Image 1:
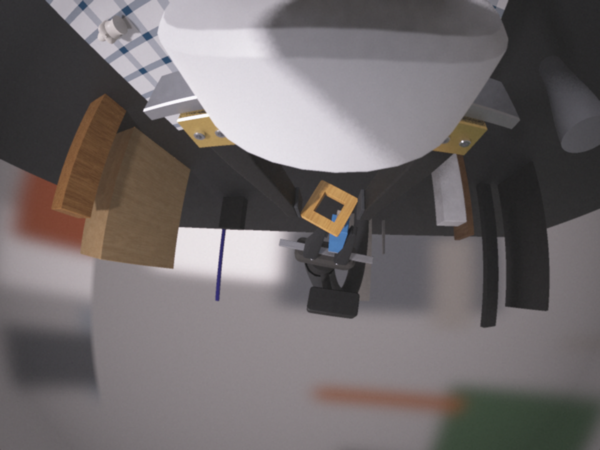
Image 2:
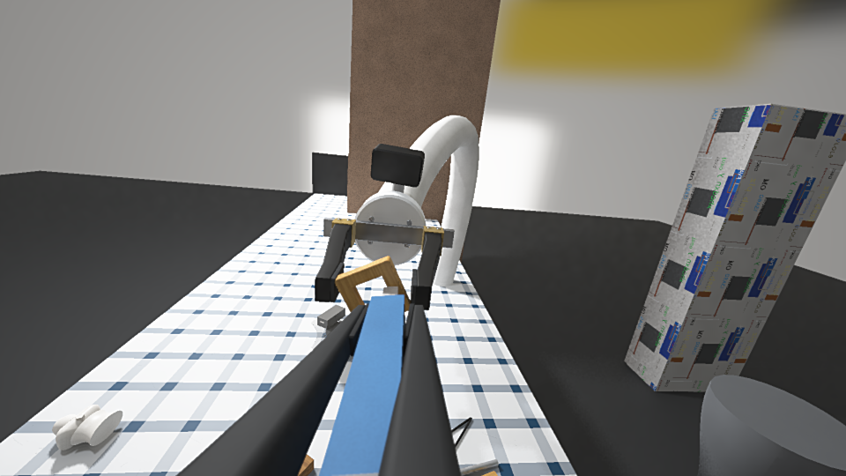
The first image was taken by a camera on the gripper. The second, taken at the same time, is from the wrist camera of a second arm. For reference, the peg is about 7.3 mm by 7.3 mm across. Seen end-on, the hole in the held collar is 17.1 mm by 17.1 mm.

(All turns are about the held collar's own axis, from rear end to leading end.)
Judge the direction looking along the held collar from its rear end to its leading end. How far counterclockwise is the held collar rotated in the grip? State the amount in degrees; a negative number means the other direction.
-28
